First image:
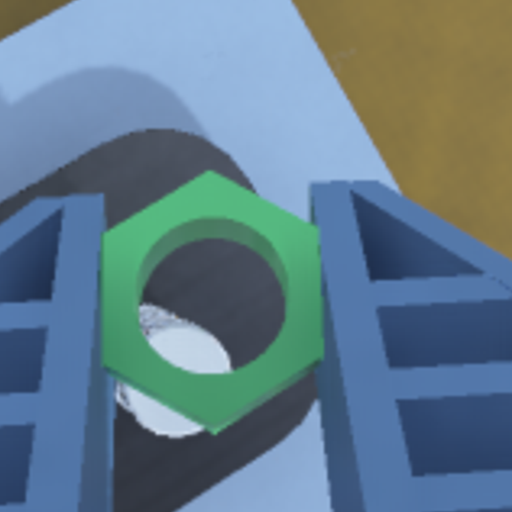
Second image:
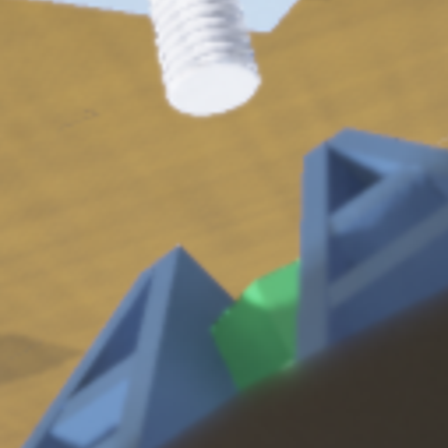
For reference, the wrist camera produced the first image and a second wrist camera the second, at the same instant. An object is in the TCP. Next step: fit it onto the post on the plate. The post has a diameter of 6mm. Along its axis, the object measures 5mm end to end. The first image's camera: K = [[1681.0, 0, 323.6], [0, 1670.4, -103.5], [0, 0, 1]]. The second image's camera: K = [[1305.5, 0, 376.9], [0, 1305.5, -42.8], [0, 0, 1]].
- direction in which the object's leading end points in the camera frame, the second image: [-0.48, -0.77, 0.42]
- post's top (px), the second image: [214, 90]
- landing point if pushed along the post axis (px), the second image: [252, 113]
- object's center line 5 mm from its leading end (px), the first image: [212, 294]
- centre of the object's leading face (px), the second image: [292, 284]

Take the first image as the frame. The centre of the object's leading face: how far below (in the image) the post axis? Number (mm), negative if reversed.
-4

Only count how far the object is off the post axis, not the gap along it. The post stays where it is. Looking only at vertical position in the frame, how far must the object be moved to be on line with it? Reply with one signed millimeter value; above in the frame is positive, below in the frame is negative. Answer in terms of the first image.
-4 mm
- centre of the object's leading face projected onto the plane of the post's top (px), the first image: [175, 296]
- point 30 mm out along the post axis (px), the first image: [298, 466]

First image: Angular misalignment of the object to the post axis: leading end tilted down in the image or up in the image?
down

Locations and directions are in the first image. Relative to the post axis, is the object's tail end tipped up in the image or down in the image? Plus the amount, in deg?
up, 12 degrees

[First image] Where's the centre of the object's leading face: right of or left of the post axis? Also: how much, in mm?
0 mm
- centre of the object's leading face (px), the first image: [212, 310]
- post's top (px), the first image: [178, 380]

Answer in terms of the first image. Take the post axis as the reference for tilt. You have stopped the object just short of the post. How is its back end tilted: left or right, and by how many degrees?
Left, 10°
